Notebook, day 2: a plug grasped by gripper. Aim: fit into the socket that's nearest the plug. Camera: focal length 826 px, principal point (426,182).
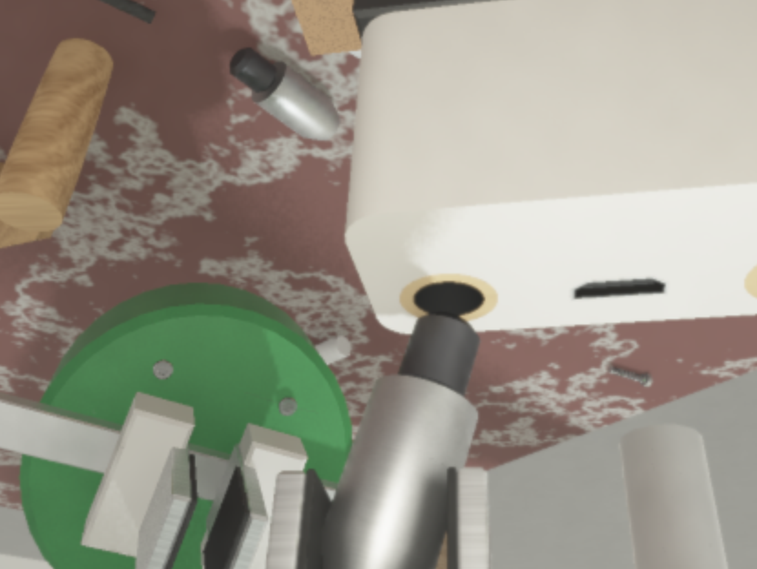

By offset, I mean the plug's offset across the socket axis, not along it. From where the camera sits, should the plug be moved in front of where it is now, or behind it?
in front
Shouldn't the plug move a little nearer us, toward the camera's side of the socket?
Yes
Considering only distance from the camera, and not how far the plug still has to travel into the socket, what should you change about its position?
Move it closer to the camera
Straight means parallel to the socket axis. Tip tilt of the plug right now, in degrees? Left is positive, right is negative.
-16.4°
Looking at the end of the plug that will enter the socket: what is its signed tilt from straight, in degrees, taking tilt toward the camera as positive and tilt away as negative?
1.6°
